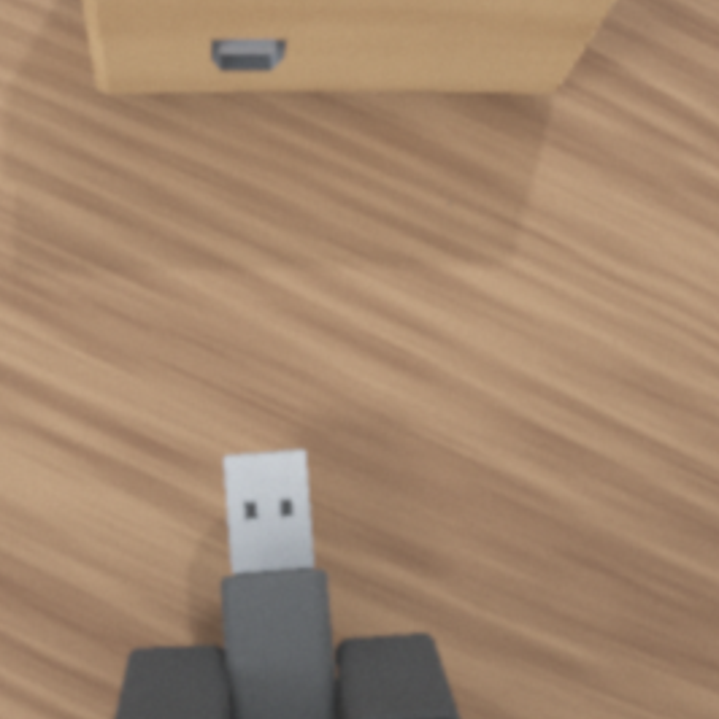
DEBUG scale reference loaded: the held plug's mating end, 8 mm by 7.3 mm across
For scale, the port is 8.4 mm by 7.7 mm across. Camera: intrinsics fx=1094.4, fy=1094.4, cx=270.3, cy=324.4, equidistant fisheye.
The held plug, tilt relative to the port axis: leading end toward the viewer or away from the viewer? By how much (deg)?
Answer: 2° toward
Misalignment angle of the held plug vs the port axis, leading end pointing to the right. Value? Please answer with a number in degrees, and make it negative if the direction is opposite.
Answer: -2
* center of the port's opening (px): (247, 55)
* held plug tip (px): (264, 455)
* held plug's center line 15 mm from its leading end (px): (275, 601)
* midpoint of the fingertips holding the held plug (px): (284, 709)
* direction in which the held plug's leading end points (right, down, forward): [-0.08, -0.97, 0.22]
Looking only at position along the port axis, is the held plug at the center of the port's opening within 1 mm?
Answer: no
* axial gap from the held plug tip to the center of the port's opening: 45.0 mm
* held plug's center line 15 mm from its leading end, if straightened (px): (271, 602)
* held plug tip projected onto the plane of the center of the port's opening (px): (248, 62)
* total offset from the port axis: 1.5 mm
